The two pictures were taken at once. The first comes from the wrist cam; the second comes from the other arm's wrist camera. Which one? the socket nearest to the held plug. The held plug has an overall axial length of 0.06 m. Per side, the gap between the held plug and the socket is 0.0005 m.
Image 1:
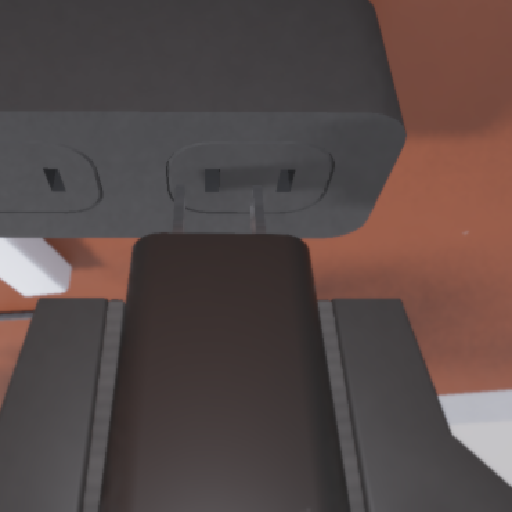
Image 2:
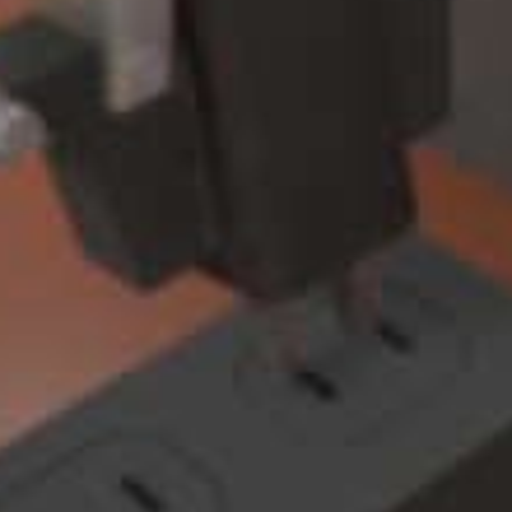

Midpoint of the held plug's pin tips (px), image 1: (218, 196)
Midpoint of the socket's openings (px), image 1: (248, 181)
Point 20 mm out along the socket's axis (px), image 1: (254, 290)
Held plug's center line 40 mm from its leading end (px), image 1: (220, 439)
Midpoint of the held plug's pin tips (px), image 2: (321, 361)
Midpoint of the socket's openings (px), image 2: (354, 359)
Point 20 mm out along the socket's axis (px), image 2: (349, 237)
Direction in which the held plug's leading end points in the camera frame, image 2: [0.17, 0.85, 0.49]
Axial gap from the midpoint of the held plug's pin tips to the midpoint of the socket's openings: 3.2 mm
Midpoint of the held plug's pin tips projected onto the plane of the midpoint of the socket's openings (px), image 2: (322, 379)
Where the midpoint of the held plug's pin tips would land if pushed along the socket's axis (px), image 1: (218, 180)

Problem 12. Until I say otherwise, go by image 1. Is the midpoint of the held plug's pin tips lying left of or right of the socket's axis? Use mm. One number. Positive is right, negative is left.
-5.3

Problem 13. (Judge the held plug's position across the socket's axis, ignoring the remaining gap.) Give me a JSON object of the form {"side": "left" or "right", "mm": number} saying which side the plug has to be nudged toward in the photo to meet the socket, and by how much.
{"side": "right", "mm": 5.3}

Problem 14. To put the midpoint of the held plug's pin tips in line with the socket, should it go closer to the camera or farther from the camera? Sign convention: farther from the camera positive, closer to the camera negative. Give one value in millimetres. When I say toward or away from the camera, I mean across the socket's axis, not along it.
0.4

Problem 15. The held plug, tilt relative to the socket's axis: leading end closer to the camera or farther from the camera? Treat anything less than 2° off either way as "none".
Farther

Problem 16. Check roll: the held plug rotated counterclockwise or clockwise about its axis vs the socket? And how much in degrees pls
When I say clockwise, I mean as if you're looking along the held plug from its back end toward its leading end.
0°

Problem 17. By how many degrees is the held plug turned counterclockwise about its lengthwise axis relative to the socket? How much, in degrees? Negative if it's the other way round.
0

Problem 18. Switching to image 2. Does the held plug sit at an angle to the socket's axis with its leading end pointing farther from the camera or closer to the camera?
Closer

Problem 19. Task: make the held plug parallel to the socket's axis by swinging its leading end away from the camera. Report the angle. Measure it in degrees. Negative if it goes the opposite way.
10

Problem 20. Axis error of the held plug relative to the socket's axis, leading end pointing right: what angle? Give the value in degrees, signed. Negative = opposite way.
9

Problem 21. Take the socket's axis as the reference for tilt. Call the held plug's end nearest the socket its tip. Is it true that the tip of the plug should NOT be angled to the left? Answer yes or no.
no
